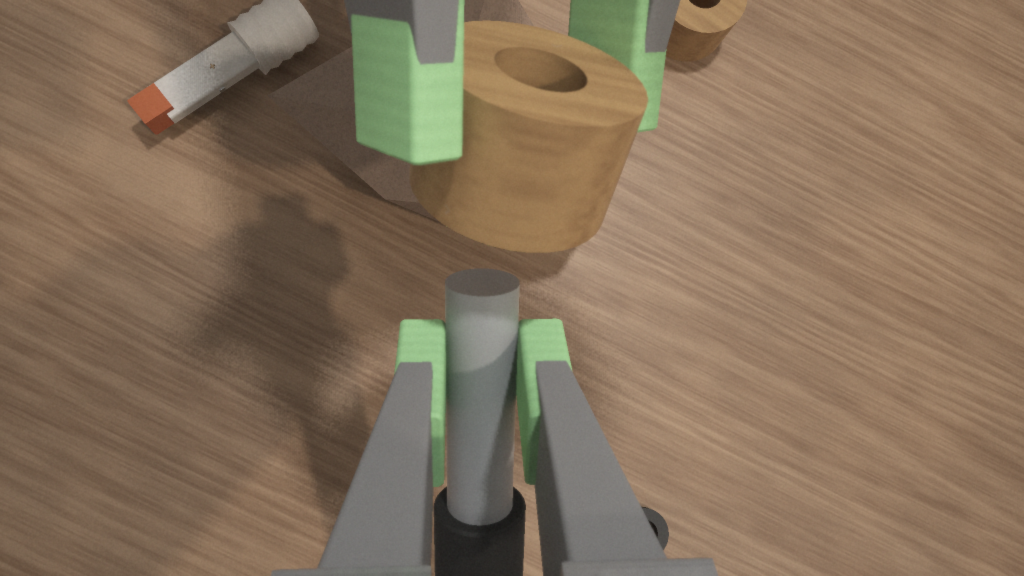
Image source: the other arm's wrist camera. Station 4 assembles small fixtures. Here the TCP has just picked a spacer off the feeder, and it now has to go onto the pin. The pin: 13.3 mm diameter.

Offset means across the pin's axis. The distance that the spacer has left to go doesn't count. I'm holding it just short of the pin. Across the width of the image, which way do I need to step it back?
To the left.
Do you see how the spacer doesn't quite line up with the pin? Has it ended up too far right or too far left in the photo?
It's ended up too far right.
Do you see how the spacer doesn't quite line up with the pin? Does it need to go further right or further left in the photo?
It needs to go further left.
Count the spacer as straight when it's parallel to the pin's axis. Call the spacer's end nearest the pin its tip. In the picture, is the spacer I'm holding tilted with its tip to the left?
Yes
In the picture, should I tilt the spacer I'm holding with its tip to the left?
No
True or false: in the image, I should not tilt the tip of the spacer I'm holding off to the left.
True
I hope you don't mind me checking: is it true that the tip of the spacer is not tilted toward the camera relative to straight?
Yes
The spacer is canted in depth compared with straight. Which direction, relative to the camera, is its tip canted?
Away from the camera
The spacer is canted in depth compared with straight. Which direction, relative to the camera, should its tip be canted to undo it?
Toward the camera
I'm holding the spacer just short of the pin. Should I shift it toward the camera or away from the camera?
I should shift it away from the camera.
